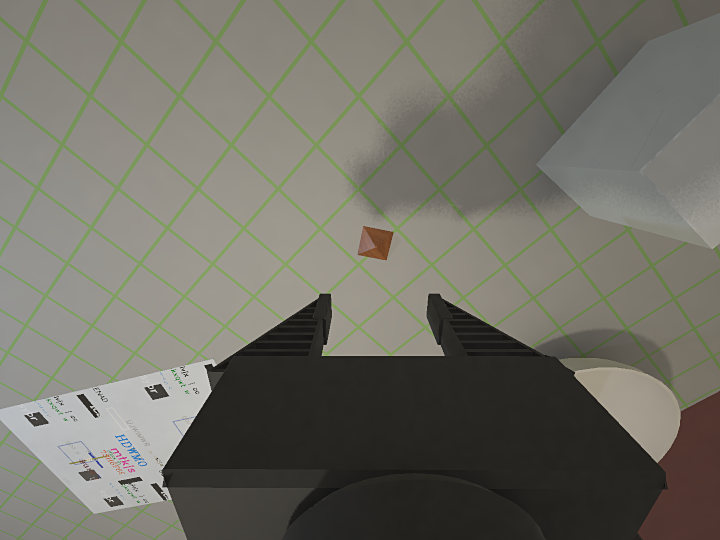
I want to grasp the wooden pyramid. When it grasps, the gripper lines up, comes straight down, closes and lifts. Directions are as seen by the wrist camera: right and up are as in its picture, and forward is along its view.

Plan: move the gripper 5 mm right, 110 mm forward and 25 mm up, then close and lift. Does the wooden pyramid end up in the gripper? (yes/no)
no
